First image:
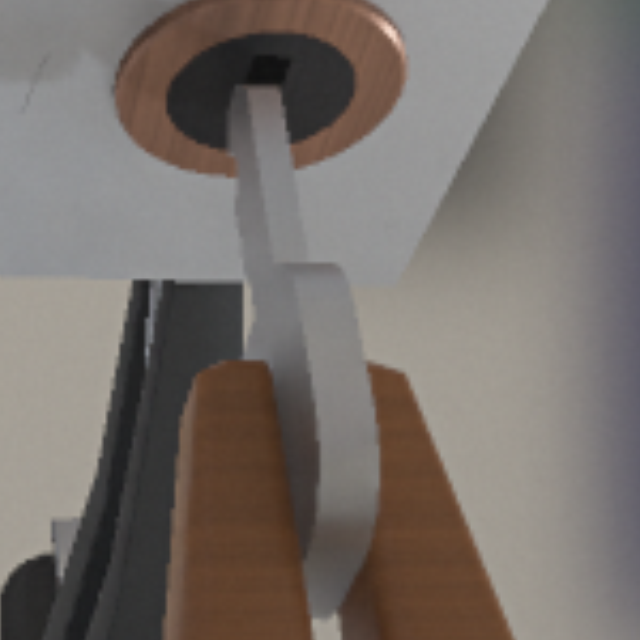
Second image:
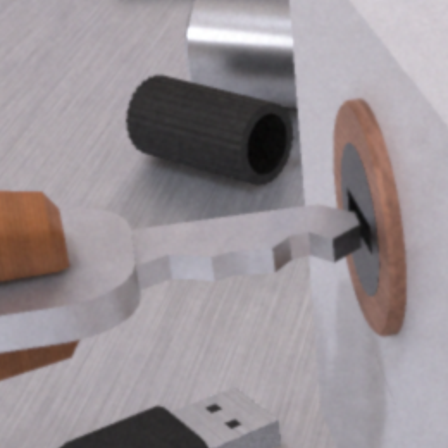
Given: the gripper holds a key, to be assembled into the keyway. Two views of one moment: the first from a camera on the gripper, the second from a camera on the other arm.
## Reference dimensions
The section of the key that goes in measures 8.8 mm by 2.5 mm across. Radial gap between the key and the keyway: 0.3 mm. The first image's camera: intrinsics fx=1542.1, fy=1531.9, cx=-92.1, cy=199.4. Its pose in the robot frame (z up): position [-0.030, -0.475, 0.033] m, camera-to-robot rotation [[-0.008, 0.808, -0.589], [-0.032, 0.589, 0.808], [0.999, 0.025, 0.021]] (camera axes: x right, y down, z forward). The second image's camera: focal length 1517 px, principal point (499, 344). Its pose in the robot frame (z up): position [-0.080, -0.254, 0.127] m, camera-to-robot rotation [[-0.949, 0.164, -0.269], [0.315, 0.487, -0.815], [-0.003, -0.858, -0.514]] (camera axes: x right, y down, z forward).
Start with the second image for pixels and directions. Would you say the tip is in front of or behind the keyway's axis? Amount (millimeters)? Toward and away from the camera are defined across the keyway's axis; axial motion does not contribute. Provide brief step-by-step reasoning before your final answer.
The second image: tip at (357, 230), keyway at (359, 220)
The first image: tip at (247, 97), keyway at (260, 94)
Let g be the gap along the axis, d the offset away from the second image's camera, and s the offset downward in the second image
s ≈ 0.9 mm
In the second image it looks 0.3 mm out along the axis: 0.98 g + 0.19 d = 0.3
In the first image it looks 0.1 mm out along the axis: 0.78 g - 0.62 d + 0.1 s = 0.1
Solving: g = 0.2 mm, d = 0.3 mm
Final answer: 0.3 mm behind

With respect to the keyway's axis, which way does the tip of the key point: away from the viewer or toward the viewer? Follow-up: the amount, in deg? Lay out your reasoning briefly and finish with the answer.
If it were straight, the key would be seen about 79° from end-on
It's seen about 83° from end-on
Its tail end leans 83 - 79 = 4° away from the viewer, so its tip points toward the viewer
Final answer: 4° toward

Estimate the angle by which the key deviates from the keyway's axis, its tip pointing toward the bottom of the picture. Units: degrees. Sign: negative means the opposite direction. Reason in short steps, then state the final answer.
Tip at (357, 230)
30 mm back along its center line: (35, 275)
If it were straight, that would be at (34, 278)
The difference has a component of 2.0 px toward the top of the picture
At about 11.05 px/mm, that's 2.0 / 11.05 = 0.2 mm
Its tail end leans asin(0.2 / 30) = 0° that way
Final answer: 0
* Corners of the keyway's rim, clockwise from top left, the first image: (253, 55), (292, 56), (266, 131), (229, 130)
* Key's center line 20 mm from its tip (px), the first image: (279, 302)
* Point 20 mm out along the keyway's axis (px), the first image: (295, 308)
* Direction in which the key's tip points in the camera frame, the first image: [0.03, -0.77, 0.64]
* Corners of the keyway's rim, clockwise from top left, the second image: (347, 186), (371, 226), (372, 255), (349, 213)
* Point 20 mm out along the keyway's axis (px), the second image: (147, 251)
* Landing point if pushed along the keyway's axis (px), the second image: (360, 229)
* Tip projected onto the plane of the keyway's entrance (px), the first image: (247, 95)

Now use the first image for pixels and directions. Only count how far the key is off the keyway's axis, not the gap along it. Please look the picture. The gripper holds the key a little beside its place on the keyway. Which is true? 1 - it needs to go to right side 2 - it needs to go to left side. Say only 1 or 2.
1
